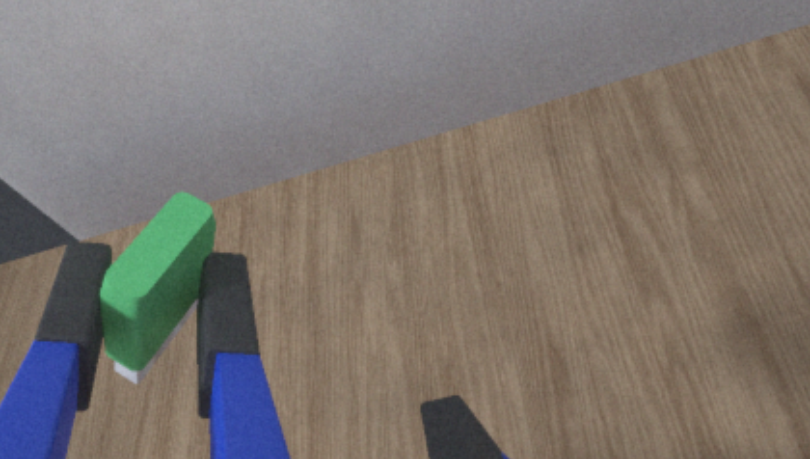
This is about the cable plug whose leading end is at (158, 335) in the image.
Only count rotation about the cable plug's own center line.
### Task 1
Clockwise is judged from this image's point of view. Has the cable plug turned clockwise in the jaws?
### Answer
Yes
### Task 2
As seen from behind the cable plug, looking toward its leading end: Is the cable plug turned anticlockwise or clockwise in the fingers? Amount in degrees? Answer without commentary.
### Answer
Clockwise, 31°
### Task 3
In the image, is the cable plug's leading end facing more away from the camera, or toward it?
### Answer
Away
